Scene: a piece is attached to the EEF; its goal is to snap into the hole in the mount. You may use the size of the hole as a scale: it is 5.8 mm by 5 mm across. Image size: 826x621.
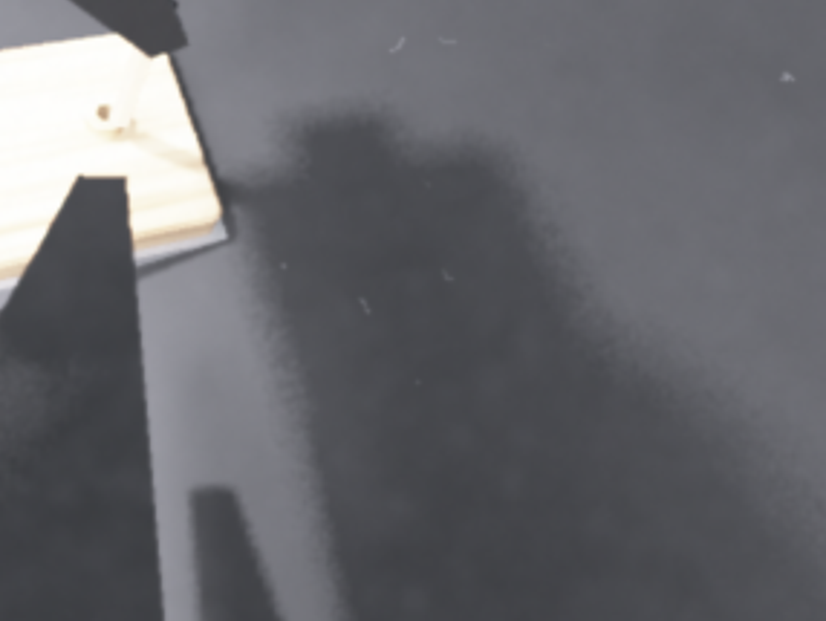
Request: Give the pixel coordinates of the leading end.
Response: (120, 118)
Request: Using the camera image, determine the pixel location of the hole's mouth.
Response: (106, 112)
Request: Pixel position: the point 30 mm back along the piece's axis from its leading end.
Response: (140, 58)
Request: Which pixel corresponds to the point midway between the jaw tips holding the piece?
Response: (163, 26)
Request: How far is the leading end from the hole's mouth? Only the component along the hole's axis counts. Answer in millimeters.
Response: 2.2 mm
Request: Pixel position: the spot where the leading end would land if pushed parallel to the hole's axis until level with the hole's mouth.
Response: (118, 123)
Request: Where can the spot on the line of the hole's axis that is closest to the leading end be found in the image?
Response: (107, 107)
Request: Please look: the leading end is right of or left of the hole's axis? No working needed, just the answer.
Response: Right
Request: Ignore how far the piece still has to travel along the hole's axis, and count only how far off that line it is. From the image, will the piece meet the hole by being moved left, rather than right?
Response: Yes
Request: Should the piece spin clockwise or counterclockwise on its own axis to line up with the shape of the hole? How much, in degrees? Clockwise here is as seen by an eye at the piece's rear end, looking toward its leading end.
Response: Hard to tell from this view: probably between 20° clockwise and 15° counterclockwise. A closer look or another angle would help.
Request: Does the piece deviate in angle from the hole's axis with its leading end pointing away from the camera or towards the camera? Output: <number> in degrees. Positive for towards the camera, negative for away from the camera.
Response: -7
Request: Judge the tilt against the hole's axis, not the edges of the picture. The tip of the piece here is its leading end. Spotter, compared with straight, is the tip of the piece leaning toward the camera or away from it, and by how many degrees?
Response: Away from the camera, 7°
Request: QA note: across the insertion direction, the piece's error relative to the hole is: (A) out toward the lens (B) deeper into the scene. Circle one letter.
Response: A
